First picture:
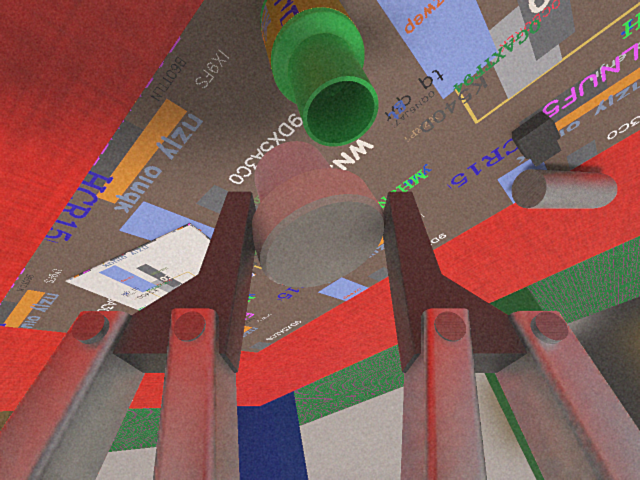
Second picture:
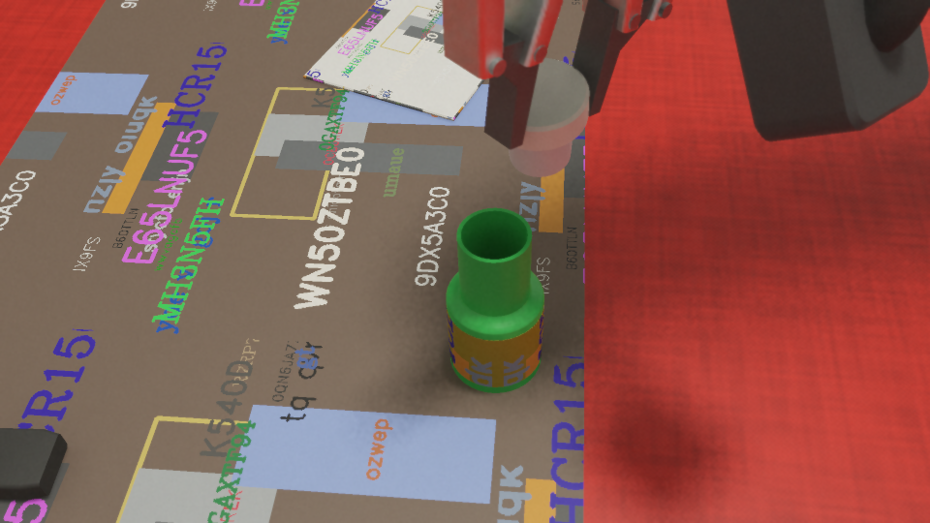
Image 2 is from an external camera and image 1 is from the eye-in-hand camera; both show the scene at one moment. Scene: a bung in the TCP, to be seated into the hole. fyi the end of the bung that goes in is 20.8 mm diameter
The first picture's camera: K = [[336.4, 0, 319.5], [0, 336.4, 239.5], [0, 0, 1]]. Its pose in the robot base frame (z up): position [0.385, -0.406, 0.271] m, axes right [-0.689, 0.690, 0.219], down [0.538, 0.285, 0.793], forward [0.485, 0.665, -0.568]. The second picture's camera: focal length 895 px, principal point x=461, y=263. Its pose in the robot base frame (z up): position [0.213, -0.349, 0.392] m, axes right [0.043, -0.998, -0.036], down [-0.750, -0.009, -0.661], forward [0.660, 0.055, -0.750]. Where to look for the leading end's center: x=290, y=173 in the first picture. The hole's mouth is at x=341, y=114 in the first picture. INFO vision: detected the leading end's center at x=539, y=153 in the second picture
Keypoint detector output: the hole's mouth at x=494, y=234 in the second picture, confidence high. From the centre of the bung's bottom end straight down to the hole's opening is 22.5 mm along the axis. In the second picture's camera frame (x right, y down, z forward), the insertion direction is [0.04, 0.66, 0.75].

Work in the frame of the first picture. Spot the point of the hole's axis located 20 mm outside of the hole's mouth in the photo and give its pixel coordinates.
x=359, y=156
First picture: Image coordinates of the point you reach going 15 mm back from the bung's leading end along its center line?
x=308, y=211
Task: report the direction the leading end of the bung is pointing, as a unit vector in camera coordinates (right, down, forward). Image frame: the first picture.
[-0.35, -0.72, 0.60]
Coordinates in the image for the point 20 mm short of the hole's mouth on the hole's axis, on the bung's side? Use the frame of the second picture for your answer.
x=493, y=189
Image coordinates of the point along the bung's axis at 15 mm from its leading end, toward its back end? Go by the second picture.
x=539, y=120
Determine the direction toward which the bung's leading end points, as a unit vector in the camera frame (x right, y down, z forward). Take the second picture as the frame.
[0.09, 0.55, 0.83]
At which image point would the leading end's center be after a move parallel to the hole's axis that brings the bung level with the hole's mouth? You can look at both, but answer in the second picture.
x=537, y=204
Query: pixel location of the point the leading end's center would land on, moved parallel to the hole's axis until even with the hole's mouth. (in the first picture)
x=277, y=122
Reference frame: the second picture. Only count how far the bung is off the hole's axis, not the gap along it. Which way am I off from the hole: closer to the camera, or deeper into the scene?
Deeper into the scene.
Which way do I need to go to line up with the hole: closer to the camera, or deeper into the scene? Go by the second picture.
Closer to the camera.
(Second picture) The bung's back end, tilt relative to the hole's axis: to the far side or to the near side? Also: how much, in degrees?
8° to the near side
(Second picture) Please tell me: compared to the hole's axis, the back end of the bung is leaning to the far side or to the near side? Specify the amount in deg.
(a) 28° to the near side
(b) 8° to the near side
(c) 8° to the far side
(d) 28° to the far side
b
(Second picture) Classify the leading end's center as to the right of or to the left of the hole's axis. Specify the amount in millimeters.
14.1 mm right
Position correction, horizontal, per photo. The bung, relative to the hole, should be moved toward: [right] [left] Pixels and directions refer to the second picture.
Left
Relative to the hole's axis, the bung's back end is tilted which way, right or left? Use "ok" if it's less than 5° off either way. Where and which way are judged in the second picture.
ok
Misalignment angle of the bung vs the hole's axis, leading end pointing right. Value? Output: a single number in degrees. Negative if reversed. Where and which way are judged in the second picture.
3
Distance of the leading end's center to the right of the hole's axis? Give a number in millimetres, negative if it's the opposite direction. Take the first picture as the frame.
-19.1
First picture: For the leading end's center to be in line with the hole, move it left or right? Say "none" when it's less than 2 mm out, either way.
right
